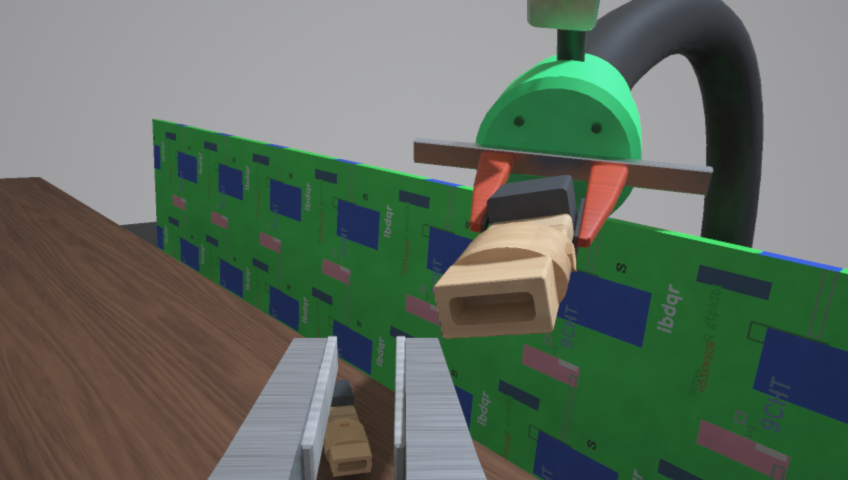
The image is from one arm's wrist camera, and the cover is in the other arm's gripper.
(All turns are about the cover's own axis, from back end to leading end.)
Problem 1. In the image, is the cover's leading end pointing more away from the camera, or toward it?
toward

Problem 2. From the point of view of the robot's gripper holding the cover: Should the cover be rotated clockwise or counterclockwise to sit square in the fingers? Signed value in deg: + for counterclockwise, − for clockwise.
15

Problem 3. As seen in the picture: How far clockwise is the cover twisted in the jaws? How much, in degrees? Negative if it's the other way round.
-15
